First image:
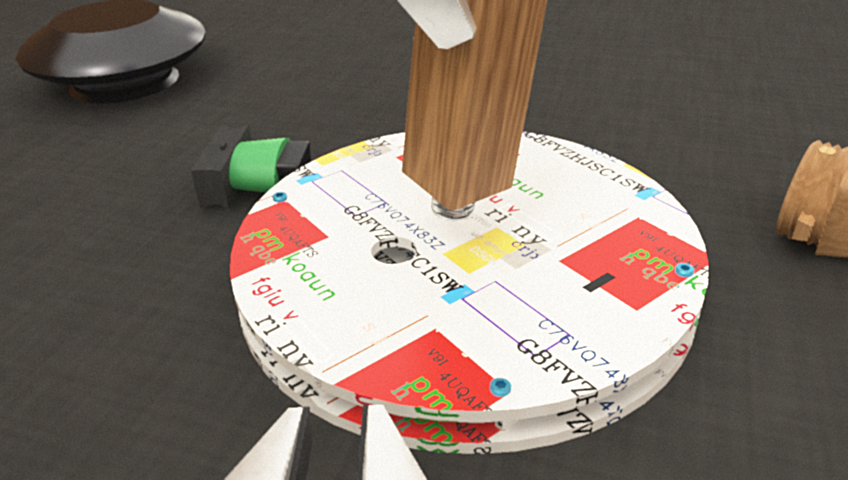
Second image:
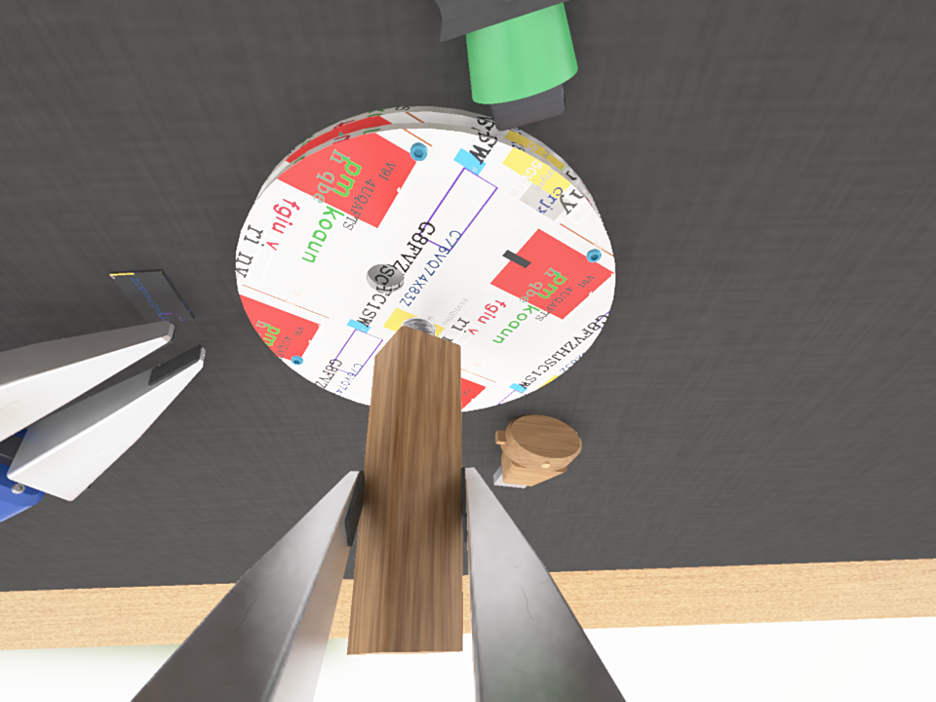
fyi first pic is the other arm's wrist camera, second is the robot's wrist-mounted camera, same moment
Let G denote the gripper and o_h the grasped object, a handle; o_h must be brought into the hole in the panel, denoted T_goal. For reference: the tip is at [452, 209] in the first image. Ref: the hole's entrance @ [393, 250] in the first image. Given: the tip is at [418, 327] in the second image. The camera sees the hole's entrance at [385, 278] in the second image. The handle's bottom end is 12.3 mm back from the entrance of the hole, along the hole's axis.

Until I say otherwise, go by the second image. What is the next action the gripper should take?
Swing the handle's tail end 7° closer to the camera, pivoting on its tip. Move the handle 16.1 mm left and 15.3 mm closer to the camera. Then push it straight in.
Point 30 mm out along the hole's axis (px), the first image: [389, 177]
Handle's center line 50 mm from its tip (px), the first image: [470, 80]
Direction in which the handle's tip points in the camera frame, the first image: [-0.08, 0.79, 0.61]
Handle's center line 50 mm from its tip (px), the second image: [413, 430]
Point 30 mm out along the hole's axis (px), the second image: [378, 328]
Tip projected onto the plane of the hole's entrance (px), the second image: [419, 308]
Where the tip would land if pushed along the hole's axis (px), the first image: [452, 237]
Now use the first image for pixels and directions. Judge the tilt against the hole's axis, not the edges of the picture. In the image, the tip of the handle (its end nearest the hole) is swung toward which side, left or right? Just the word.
left
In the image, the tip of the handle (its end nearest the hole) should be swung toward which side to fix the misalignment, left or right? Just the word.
right
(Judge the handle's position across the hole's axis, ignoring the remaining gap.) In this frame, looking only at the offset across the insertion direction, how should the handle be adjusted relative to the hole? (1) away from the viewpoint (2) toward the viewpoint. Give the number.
2
